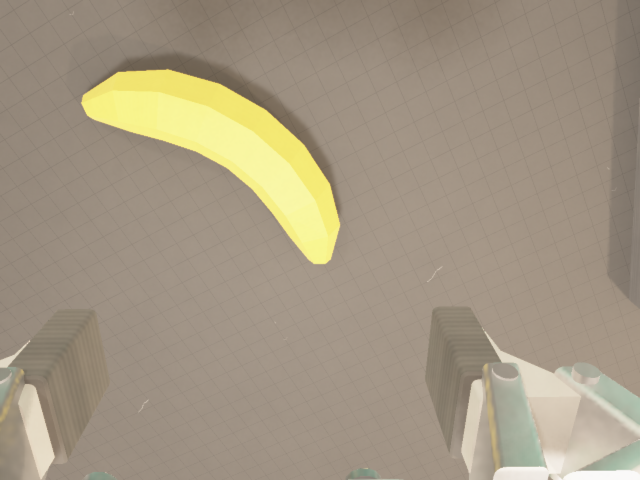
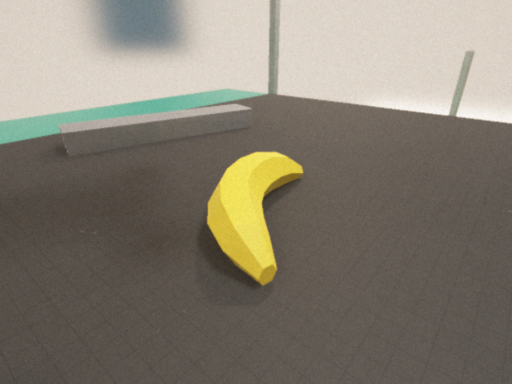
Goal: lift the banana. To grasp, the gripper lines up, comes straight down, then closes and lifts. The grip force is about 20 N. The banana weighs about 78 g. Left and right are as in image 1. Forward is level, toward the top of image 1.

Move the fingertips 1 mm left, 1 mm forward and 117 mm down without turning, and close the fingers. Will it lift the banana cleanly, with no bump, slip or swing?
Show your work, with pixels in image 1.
Open fingertips: (198, 192) and (368, 192)
Their height above the table: 33 mm
Way in: clear.
Between the pads: nothing. They close 4 mm short of it.
Answer: No

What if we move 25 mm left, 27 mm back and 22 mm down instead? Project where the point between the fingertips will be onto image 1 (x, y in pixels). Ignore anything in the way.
(193, 379)

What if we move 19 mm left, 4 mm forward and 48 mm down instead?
(218, 249)

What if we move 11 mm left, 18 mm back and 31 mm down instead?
(243, 336)
